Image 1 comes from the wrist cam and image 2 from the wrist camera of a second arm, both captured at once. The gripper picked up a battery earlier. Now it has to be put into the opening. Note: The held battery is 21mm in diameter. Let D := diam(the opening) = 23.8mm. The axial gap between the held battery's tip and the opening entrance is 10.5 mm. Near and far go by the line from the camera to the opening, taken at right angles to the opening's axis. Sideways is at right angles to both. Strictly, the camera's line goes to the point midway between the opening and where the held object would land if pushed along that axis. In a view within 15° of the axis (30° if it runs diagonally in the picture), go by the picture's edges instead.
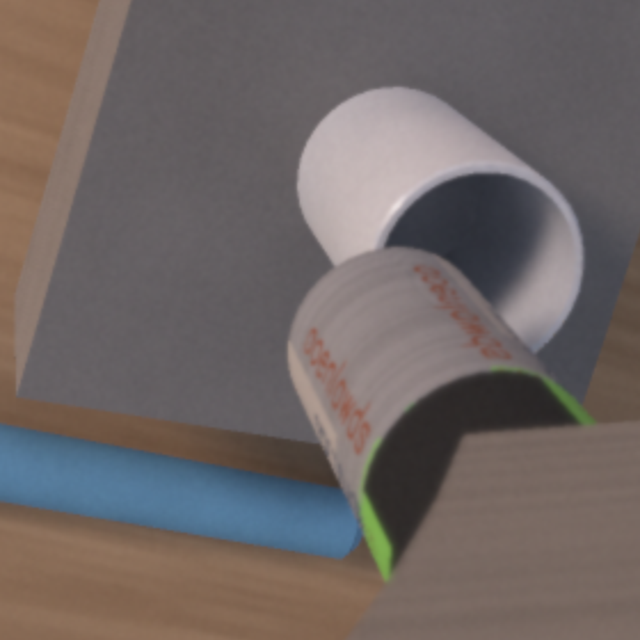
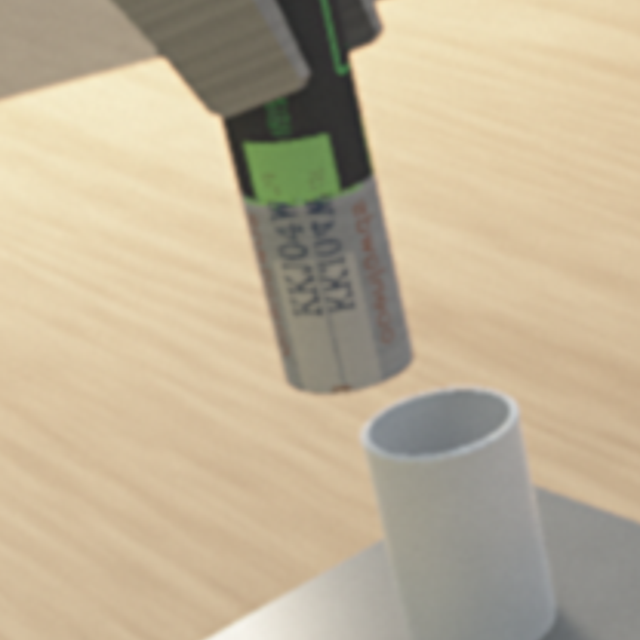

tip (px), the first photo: (387, 341)
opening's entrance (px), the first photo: (478, 272)
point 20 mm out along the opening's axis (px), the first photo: (536, 334)
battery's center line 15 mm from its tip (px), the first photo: (424, 397)
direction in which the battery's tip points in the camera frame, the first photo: [-0.37, -0.22, 0.91]
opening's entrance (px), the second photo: (440, 421)
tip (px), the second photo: (350, 367)
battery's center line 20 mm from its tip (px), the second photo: (325, 259)
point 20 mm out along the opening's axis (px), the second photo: (417, 315)
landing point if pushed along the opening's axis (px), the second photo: (363, 421)
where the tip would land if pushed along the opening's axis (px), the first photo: (365, 307)

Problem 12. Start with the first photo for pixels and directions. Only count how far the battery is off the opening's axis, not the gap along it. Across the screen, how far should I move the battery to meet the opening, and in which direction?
13.3 mm to the right

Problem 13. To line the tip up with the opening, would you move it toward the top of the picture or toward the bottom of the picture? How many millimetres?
up, 2.4 mm

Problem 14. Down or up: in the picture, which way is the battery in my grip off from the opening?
down

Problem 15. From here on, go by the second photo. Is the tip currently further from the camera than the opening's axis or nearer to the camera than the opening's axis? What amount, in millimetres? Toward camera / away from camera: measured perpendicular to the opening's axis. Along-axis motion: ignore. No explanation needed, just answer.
further, 5.9 mm

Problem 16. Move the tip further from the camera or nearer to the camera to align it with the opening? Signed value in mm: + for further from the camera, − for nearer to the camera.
-5.9
